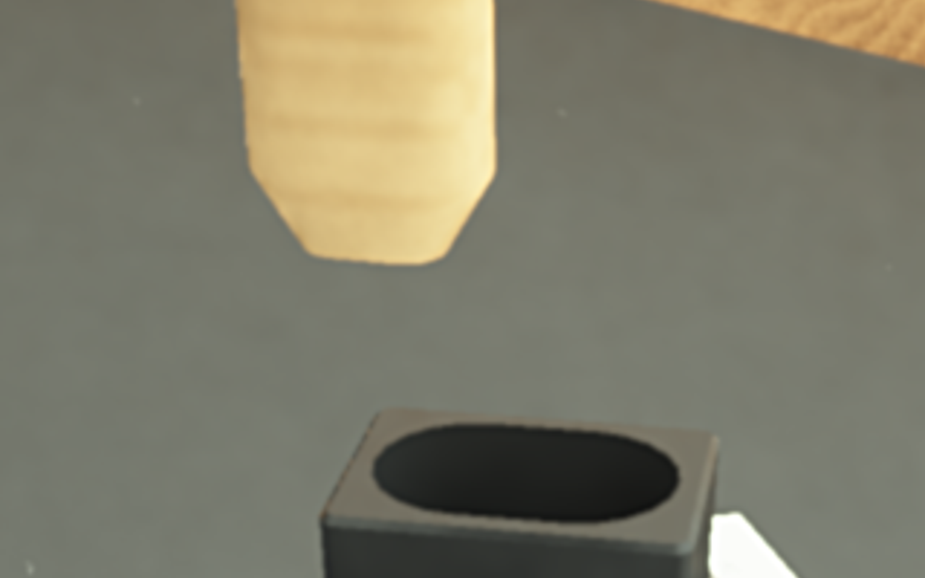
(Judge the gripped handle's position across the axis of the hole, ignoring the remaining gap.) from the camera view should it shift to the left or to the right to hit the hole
to the right
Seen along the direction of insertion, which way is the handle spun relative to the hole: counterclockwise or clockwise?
It's spun clockwise.
